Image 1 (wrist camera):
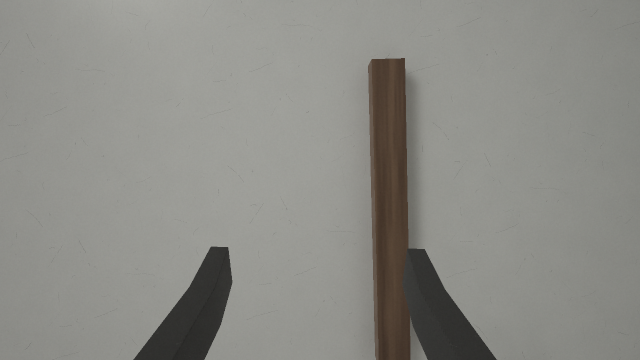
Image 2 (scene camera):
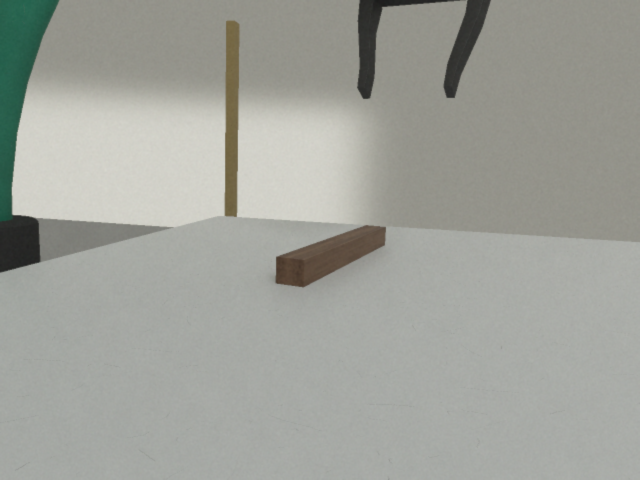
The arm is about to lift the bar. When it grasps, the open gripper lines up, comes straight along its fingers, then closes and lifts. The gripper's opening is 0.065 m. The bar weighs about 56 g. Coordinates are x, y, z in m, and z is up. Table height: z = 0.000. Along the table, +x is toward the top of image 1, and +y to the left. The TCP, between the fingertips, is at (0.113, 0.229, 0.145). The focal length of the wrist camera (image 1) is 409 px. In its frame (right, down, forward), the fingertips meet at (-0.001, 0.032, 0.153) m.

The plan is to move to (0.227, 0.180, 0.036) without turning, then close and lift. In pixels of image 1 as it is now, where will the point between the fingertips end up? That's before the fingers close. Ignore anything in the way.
(395, 39)

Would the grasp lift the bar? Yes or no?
No

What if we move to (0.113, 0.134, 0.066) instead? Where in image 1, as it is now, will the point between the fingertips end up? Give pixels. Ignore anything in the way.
(484, 228)

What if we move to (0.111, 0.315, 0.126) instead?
(110, 258)

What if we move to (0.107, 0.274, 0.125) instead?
(210, 266)
